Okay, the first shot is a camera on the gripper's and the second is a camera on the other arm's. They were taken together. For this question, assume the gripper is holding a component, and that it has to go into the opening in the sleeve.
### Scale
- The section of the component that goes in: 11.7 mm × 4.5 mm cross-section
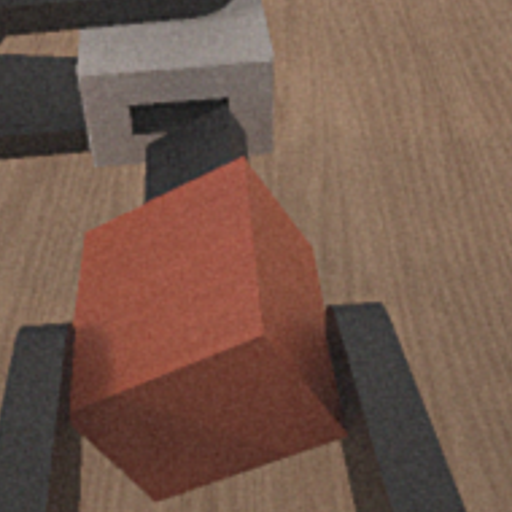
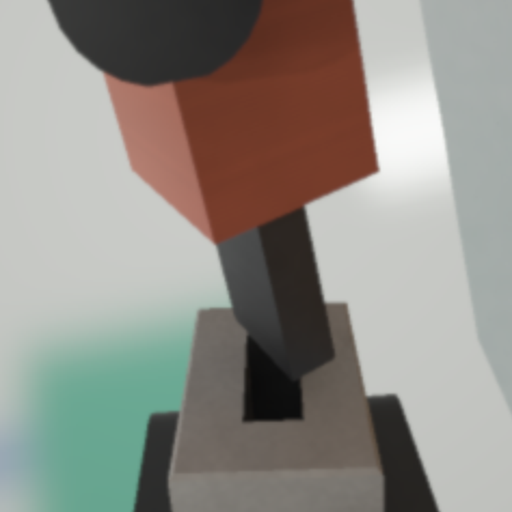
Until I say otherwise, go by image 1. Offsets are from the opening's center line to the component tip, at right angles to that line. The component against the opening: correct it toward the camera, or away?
toward the camera

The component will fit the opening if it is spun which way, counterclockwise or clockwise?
clockwise

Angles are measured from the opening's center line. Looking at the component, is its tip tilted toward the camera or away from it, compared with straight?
away

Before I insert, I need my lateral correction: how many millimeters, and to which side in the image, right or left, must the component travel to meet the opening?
1.8 mm, left

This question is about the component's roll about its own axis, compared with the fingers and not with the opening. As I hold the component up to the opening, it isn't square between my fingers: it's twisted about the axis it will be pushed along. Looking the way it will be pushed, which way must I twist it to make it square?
Clockwise

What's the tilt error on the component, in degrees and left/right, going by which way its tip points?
2° right
